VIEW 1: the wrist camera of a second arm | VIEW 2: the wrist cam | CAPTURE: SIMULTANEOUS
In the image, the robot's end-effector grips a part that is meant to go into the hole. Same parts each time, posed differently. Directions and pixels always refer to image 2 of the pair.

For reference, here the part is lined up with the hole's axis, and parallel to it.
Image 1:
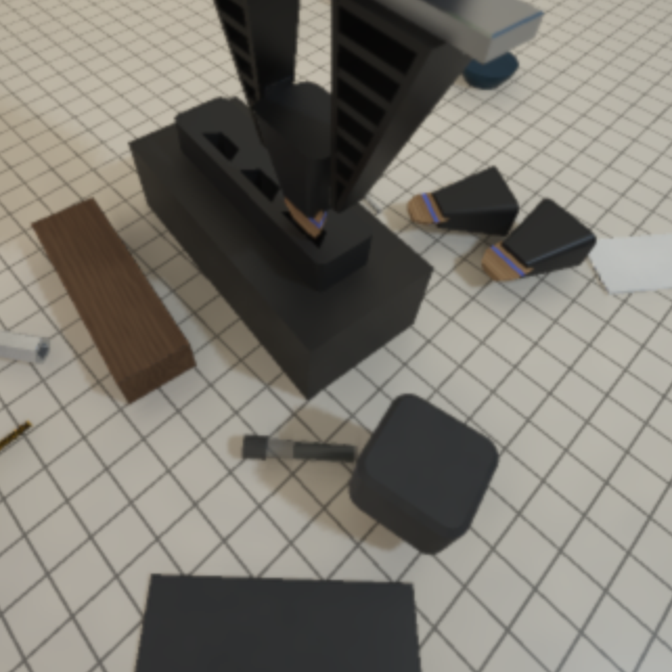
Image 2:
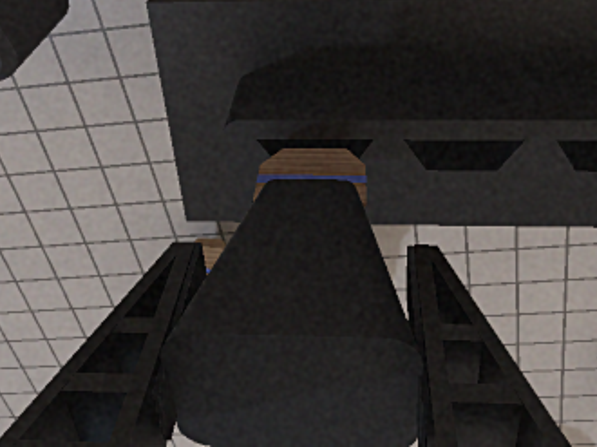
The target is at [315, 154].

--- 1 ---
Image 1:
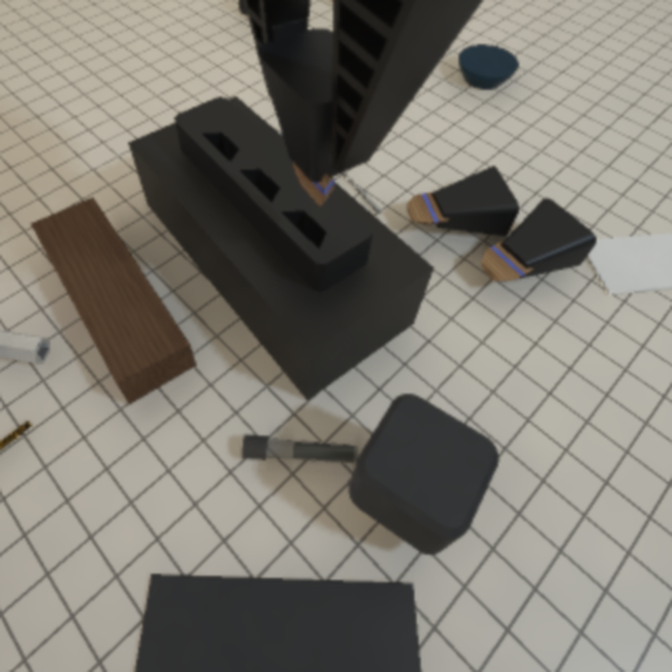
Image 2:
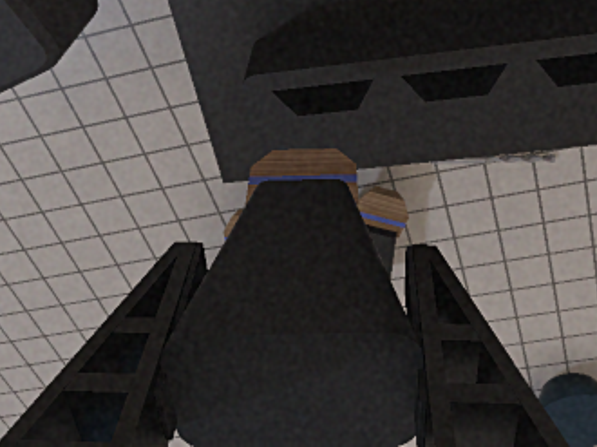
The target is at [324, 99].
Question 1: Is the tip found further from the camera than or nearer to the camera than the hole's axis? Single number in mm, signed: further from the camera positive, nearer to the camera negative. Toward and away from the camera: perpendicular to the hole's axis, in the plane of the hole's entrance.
1.0

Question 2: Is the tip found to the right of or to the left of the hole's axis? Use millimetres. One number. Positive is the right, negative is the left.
-3.6

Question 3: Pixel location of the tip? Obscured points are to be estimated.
[305, 156]

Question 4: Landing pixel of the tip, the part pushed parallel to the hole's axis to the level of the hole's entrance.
[310, 101]

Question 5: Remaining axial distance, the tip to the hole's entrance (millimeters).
21.2 mm

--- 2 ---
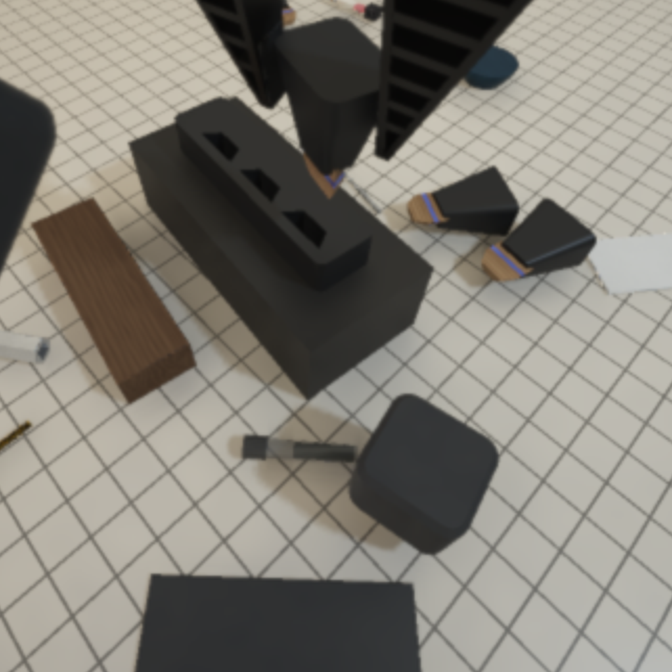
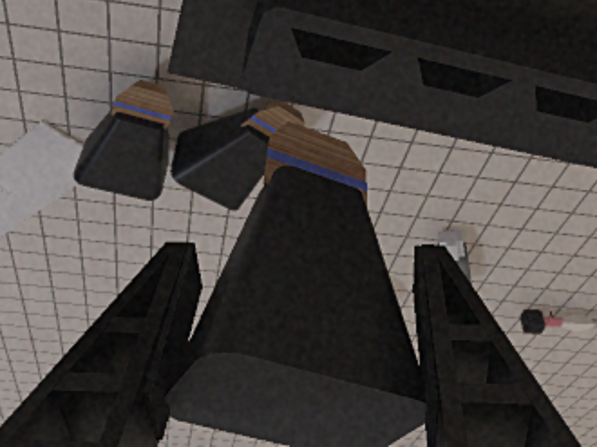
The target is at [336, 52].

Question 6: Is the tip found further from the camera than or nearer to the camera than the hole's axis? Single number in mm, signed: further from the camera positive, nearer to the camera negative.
2.5

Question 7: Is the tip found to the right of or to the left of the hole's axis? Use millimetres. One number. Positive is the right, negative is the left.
-5.2

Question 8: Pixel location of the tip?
[314, 137]

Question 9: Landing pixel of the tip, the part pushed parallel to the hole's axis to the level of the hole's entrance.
[315, 59]

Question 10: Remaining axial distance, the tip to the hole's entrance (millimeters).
24.3 mm

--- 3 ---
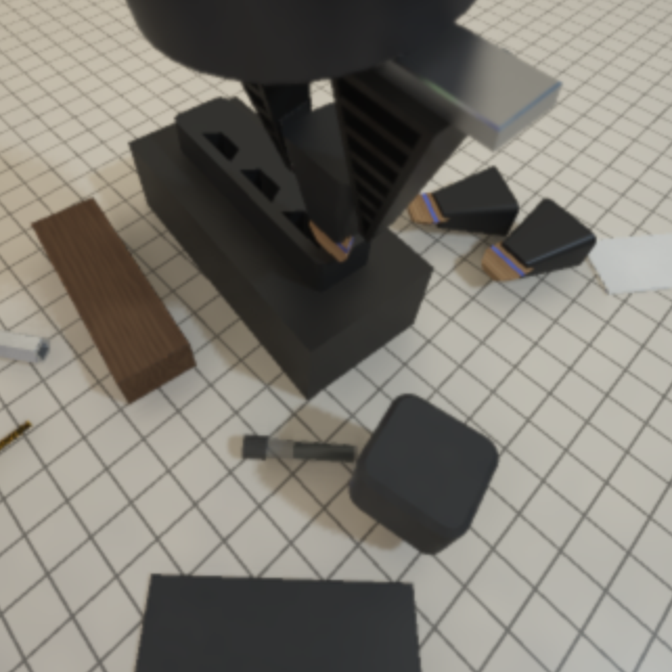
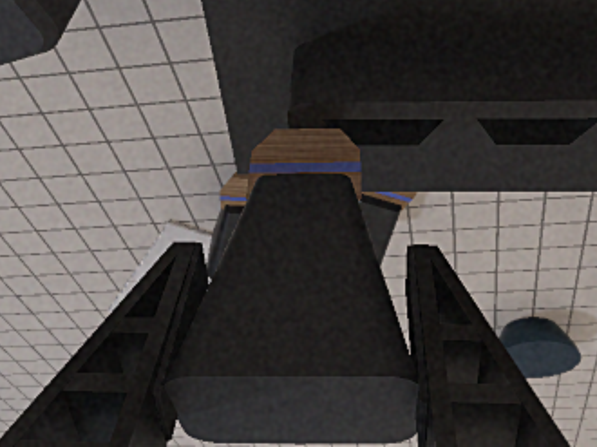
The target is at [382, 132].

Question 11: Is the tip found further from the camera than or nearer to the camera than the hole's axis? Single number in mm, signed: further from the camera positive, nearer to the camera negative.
0.5

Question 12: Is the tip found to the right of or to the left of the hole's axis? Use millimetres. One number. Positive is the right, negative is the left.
-16.2

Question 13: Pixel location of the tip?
[307, 134]

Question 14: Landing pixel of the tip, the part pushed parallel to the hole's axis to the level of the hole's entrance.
[307, 133]

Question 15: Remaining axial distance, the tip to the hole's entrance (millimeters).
0.4 mm
